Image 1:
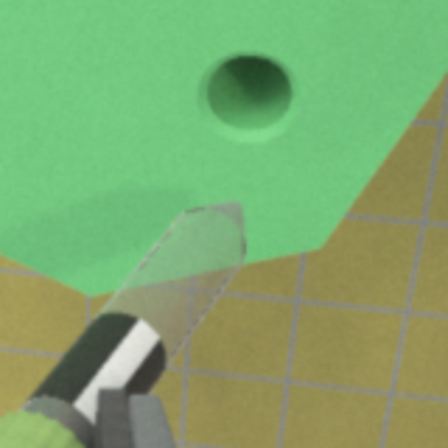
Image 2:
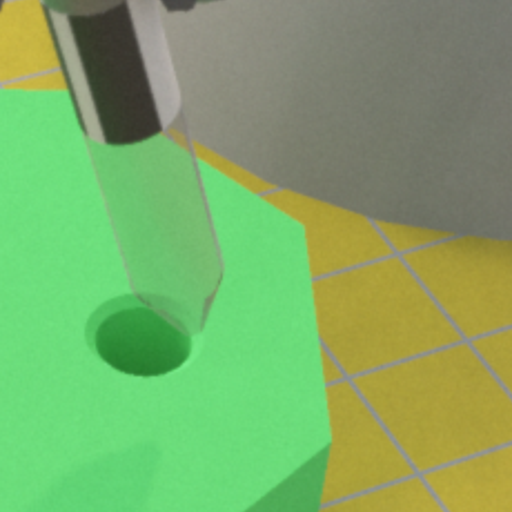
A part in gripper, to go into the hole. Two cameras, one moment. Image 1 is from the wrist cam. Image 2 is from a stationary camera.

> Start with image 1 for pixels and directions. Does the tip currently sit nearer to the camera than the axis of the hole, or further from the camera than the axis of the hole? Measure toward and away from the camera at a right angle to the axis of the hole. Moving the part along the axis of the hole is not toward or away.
Further

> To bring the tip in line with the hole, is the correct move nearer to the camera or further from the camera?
Nearer

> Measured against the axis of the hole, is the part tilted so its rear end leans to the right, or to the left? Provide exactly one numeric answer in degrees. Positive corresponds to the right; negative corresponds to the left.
-16
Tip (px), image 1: (234, 208)
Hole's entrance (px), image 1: (248, 98)
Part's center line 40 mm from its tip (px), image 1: (76, 413)
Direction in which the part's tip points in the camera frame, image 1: [0.49, -0.55, 0.68]
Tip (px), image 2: (192, 327)
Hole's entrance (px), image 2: (144, 334)
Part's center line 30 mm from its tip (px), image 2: (126, 98)
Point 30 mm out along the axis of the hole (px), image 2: (166, 92)
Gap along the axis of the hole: 9 mm
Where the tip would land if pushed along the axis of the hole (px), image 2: (184, 395)
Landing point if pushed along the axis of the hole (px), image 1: (242, 165)

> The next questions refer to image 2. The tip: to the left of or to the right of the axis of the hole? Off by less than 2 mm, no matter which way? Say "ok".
Right

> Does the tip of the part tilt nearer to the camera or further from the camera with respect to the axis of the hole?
Further
